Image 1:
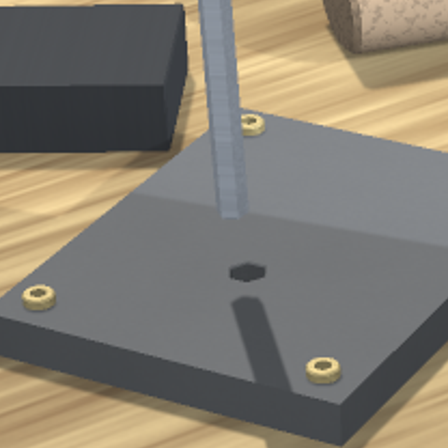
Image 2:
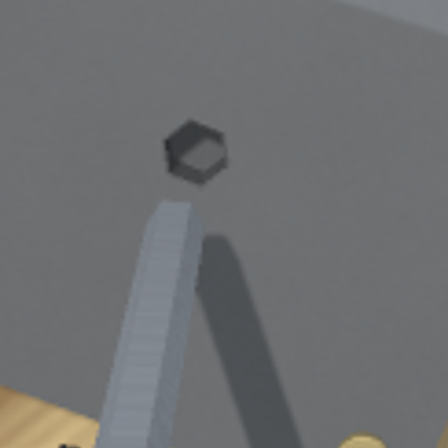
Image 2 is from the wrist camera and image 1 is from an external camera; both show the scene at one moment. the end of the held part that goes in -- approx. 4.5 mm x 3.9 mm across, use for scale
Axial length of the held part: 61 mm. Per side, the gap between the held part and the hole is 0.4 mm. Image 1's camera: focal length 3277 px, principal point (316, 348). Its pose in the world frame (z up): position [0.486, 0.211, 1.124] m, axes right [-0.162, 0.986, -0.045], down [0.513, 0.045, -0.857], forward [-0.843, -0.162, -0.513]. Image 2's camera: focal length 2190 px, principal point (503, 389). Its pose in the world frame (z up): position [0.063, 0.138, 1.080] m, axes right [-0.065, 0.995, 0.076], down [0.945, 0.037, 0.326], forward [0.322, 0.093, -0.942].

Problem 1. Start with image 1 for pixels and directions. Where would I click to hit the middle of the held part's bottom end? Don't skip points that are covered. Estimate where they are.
(233, 212)

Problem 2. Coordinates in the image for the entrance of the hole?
(247, 271)

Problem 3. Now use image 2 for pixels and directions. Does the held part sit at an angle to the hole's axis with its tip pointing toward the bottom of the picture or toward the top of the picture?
up

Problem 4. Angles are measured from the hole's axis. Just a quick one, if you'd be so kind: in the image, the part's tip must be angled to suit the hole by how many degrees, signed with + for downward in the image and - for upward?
+5°

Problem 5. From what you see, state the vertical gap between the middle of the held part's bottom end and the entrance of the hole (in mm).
10.8 mm

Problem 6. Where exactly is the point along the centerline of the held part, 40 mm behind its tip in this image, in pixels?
(132, 443)

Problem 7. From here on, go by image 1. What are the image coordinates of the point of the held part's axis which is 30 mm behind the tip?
(216, 17)

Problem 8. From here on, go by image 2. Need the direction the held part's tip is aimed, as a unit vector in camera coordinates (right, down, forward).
[-0.07, -0.40, 0.91]

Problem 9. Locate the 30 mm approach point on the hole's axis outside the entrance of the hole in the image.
(170, 253)

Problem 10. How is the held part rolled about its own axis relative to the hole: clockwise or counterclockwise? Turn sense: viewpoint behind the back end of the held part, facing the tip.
counterclockwise

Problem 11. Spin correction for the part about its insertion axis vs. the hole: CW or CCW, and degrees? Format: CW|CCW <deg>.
CW 20

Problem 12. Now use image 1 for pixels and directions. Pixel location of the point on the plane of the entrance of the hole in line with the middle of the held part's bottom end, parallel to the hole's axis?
(237, 282)

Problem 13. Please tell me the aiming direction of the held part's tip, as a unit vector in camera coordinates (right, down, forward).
[0.06, 0.81, 0.58]

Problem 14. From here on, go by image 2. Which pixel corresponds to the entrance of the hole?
(195, 154)

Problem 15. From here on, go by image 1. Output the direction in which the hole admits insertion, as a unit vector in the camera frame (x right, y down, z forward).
[0.05, 0.86, 0.51]

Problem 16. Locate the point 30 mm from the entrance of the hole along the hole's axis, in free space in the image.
(234, 74)

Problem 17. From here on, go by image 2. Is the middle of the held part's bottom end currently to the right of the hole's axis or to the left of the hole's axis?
left

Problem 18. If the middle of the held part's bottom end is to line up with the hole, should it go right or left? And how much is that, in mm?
right, 1.0 mm

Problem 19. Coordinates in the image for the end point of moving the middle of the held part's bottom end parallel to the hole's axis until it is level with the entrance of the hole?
(184, 190)

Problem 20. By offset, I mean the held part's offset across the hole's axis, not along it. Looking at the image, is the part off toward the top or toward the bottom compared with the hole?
It's off toward the bottom of the image.

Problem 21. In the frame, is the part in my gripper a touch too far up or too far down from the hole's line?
down

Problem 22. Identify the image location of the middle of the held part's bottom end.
(176, 224)
